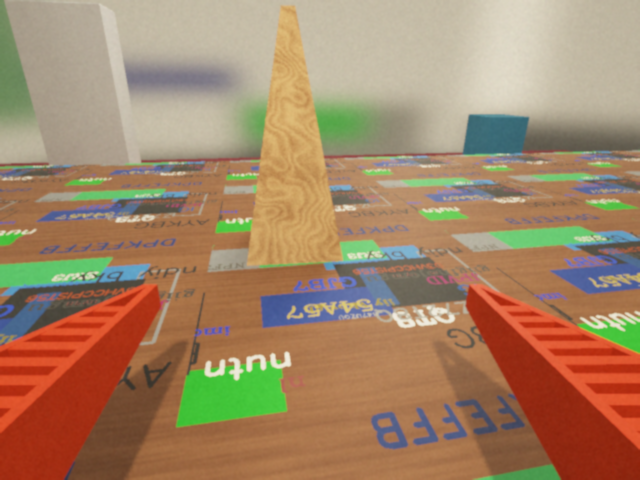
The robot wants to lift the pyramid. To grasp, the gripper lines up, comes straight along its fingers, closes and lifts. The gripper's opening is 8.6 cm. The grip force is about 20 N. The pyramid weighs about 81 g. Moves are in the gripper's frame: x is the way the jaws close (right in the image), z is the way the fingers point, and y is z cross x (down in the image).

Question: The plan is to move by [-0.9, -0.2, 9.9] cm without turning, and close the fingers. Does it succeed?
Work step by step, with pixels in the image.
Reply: Open fingertips: [215, 194] and [379, 194]
Their height above the table: 3.7 cm
Way in: clear.
The fingers overlap it by 0.2 cm from their tips.
They only catch its edge, so the first finger pushes it aside.
Answer: No.

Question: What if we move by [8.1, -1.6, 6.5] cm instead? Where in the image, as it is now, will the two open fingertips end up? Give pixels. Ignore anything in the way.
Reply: [402, 184] and [600, 185]

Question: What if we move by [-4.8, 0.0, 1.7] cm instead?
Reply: [29, 267] and [299, 267]

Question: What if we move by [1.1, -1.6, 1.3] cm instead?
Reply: [203, 226] and [494, 227]
